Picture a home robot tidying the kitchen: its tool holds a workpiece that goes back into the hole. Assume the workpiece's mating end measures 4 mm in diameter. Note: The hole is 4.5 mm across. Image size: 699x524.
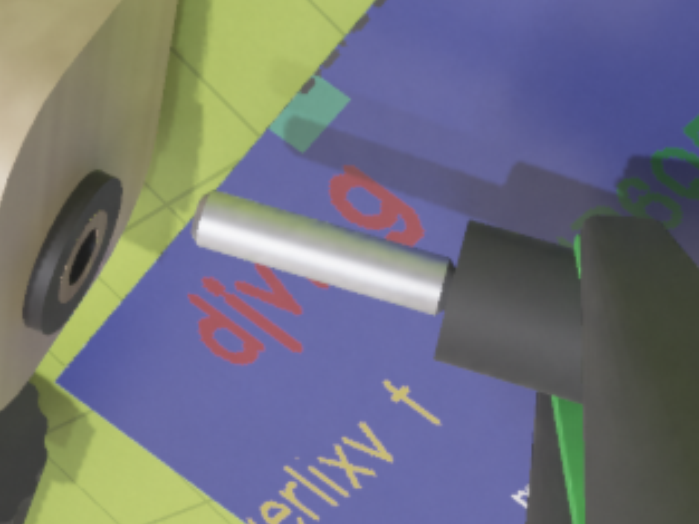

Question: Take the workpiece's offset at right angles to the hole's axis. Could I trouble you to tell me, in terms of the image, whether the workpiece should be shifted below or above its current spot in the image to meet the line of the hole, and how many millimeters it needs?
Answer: Below, 6.0 mm
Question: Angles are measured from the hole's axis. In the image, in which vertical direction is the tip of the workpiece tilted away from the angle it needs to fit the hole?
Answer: Down
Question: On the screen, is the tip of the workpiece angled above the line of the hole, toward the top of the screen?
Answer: No
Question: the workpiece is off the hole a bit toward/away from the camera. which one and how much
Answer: toward, 4.8 mm
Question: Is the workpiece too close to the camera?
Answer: Yes.
